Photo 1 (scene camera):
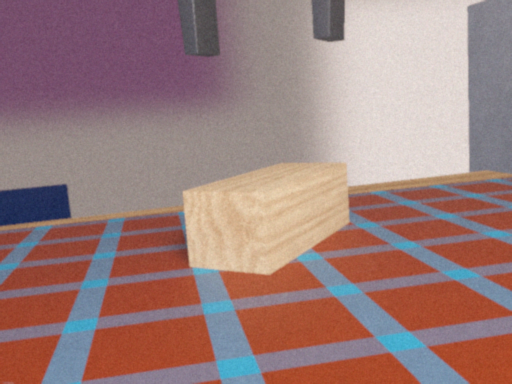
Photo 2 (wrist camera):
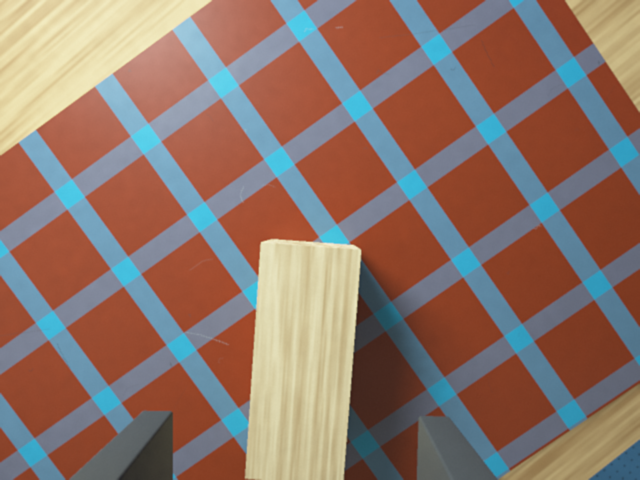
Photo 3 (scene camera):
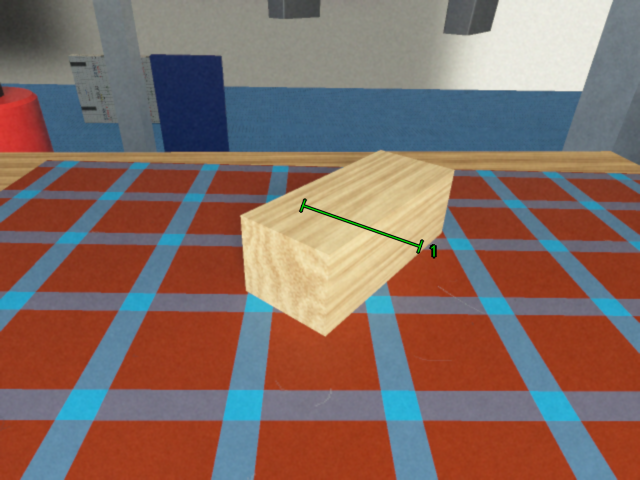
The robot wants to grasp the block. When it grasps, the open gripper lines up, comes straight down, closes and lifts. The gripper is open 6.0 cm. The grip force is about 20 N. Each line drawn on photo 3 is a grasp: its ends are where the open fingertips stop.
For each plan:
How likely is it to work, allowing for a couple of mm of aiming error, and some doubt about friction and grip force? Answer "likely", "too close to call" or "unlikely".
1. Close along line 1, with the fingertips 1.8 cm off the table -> likely
